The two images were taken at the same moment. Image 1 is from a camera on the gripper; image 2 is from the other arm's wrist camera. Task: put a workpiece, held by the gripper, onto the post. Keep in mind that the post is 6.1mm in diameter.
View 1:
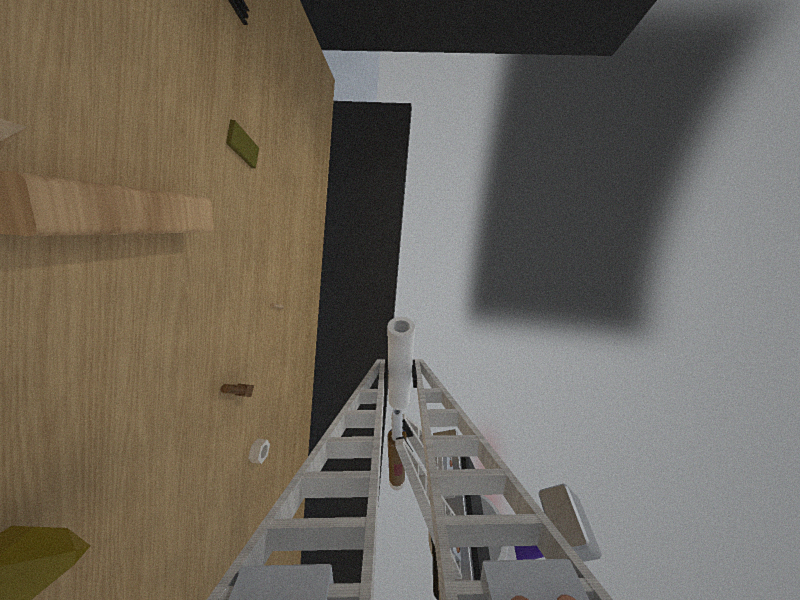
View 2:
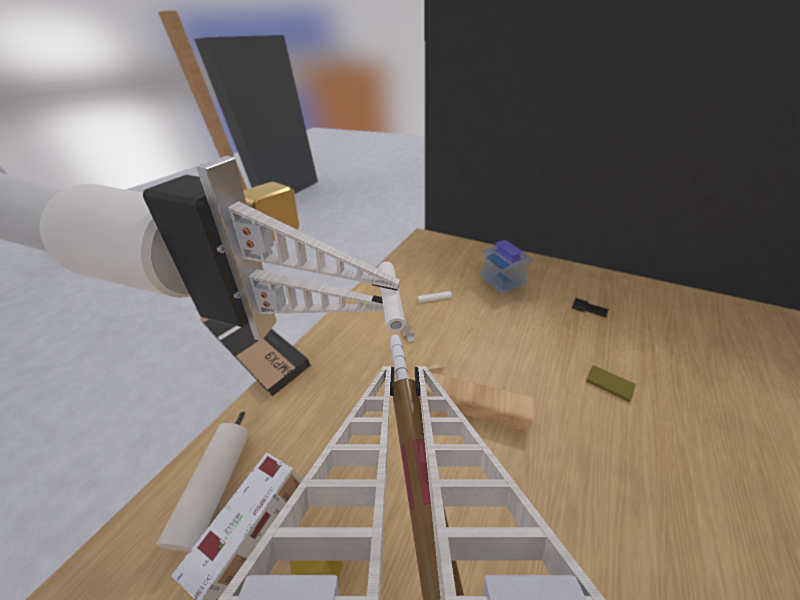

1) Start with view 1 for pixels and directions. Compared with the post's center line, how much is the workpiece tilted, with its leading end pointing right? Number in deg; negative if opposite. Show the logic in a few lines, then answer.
Leading end at (399, 400)
50 mm back along its center line: (401, 331)
If it were straight, that would be at (399, 332)
The difference has a component of 1.5 px right
At about 2.58 px/mm, that's 1.5 / 2.58 = 0.6 mm
Its tail end leans asin(0.6 / 50) = 1° that way, so its leading end points left
Answer: -1

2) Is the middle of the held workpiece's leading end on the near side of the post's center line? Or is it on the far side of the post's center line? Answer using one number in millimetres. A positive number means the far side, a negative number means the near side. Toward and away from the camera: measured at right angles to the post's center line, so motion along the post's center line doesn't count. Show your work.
View 1: leading end at (399, 400), post at (396, 411)
View 2: leading end at (396, 325), post at (394, 337)
Let g be the gap along the axis, d the offset away from view 1's camera, and s the offset to the right in view 1
s ≈ 1.0 mm
In view 1 it looks 5.2 mm out along the axis: 0.47 g + 0.88 d - 0.01 s = 5.2
In view 2 it looks 6.4 mm out along the axis: 0.75 g - 0.12 d + 0.66 s = 6.4
Solving: g = 7.9 mm, d = 1.7 mm
Answer: +1.7
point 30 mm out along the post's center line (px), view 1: (396, 378)
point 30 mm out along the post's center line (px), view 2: (387, 300)
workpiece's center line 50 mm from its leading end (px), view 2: (386, 271)
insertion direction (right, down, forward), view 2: [0.15, 0.64, -0.75]
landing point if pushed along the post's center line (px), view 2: (398, 336)
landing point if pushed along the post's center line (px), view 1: (399, 408)

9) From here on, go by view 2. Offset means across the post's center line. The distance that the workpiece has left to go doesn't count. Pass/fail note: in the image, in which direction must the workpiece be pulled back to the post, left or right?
Left

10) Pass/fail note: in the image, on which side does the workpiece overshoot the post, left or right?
Right

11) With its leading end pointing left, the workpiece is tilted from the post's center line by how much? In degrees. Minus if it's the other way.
+1
